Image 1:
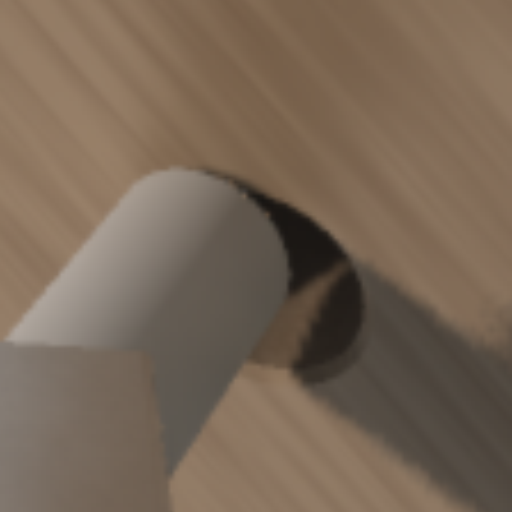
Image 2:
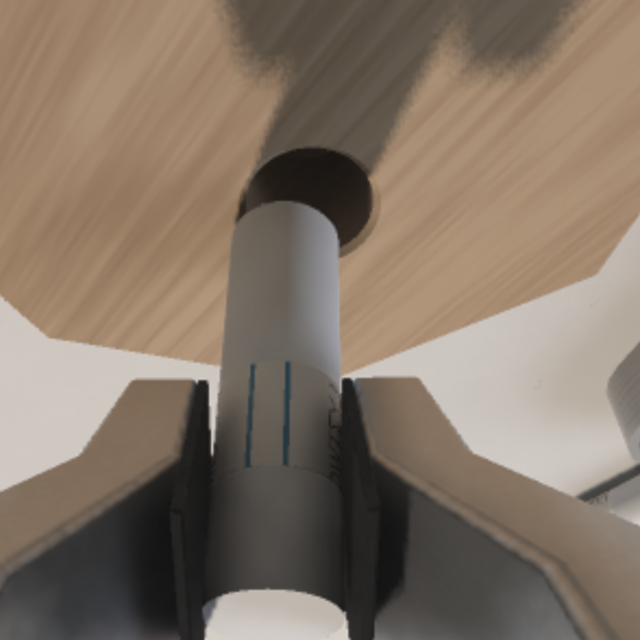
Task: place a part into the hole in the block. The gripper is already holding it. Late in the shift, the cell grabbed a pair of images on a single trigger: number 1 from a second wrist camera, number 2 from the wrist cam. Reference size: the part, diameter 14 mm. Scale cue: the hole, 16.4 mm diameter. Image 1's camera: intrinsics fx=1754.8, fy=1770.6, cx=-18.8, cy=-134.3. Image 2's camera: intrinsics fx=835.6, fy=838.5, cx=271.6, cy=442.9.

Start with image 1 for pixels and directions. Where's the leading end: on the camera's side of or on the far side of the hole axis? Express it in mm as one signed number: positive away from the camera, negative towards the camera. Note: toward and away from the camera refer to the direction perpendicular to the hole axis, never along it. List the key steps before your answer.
Image 1: leading end at (207, 243), hole at (254, 289)
Image 2: leading end at (284, 238), hole at (309, 209)
Let g be the gap along the axis, d the offset away from image 1's camera, and s the offset to the right in image 1
s ≈ -4.7 mm
In image 1 it looks -1.2 mm out along the axis: 0.69 g + 0.72 d + 0.02 s = -1.2
In image 2 it looks -3.4 mm across the axis (right is positive): 0.96 d + 0.26 s = -3.4
Solving: g = 0.8 mm, d = -2.3 mm
Answer: -2.3
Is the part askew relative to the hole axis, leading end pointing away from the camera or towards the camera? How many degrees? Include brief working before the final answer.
If it were straight, the part would be seen about 43° from end-on
It's seen about 43° from end-on
Its back end leans 43 - 43 = 0°
Answer: 0 degrees
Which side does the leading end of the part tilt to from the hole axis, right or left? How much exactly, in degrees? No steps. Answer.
Right, 5 degrees
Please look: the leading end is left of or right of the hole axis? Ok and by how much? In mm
Left, 4.7 mm
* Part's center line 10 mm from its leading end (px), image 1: (150, 321)
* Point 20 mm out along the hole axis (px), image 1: (160, 476)
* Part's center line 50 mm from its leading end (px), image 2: (273, 596)
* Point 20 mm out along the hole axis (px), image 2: (314, 318)
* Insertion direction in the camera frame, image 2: [0.00, -0.79, 0.62]
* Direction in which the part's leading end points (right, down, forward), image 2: [0.03, -0.83, 0.55]
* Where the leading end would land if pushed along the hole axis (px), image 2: (284, 235)
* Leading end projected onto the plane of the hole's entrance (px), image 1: (210, 238)
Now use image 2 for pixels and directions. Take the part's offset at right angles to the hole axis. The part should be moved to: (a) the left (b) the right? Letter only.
b
